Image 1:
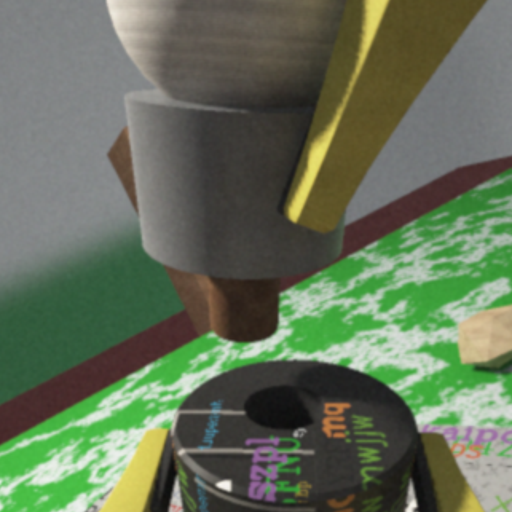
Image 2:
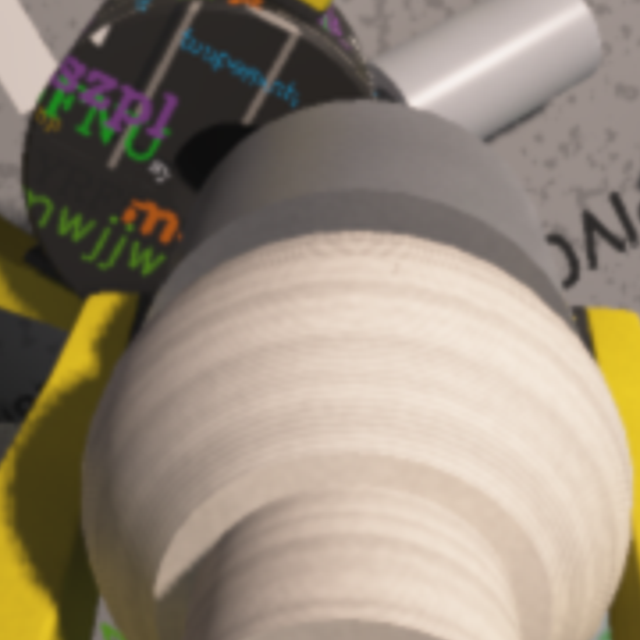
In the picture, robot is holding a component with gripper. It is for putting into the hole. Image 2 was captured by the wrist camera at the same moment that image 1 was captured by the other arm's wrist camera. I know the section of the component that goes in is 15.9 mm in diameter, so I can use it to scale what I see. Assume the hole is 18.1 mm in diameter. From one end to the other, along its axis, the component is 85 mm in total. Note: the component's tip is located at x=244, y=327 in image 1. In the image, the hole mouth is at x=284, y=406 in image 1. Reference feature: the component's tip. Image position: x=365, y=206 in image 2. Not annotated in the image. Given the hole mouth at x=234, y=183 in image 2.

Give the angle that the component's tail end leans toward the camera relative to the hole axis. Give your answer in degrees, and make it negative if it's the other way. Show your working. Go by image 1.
If it were straight, the component would be seen about 67° from end-on
It's seen about 62° from end-on
Its tail end leans 67 - 62 = 5° toward the camera, so its tip points away from the camera
Final answer: 5
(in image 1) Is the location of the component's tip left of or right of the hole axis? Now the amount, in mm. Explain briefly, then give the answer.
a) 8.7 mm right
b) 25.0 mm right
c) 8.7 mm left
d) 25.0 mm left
Tip at x=244, y=327, hole at x=284, y=406
Gap along the axis ≈ 12.6 mm
Pushed straight in, it lands at x=246, y=373
Its miss has a component of 36.9 px left
Scale that way ≈ 4.26 px/mm
Offset = 36.9 / 4.26 = 8.7 mm
Final answer: c
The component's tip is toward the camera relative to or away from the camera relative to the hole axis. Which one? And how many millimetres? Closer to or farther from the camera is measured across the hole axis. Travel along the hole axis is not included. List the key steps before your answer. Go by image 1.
Image 1: tip at x=244, y=327, hole at x=284, y=406
Image 2: tip at x=365, y=206, hole at x=234, y=183
Let g be the gap along the axis, d the offset away from image 1's camera, and s the offset to the right in image 1
s ≈ -8.7 mm
In image 1 it looks 18.6 mm out along the axis: 0.84 g + 0.54 d + 0.03 s = 18.6
In image 2 it looks 17.2 mm across the axis (right is positive): 0.94 d - 0.33 s = 17.2
Solving: g = 12.7 mm, d = 15.2 mm
Final answer: Away, 15.2 mm
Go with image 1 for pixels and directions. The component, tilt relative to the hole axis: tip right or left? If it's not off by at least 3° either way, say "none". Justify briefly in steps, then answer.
Tip at x=244, y=327
50 mm back along its center line: x=243, y=76
If it were straight, that would be at x=233, y=76
The difference has a component of 10.8 px right
At about 5.57 px/mm, that's 10.8 / 5.57 = 1.9 mm
Its tail end leans asin(1.9 / 50) = 2° that way, so its tip points left
Final answer: none
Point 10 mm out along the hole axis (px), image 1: x=284, y=366
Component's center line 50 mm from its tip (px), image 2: x=358, y=421
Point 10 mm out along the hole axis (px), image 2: x=232, y=210
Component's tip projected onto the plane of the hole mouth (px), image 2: x=357, y=172
